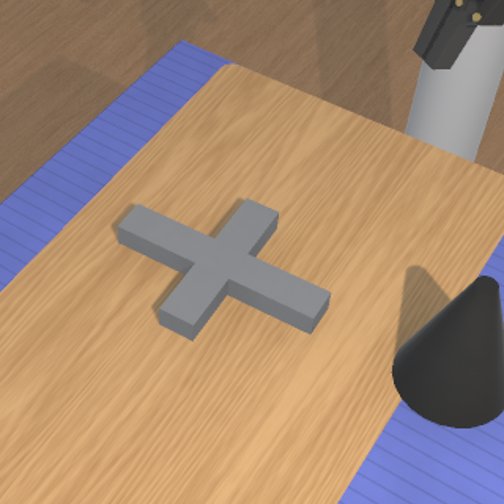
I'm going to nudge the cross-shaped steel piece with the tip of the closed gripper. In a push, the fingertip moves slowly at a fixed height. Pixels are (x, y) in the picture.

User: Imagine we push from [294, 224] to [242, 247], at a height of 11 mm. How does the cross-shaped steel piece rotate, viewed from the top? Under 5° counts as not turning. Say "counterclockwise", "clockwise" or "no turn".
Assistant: counterclockwise
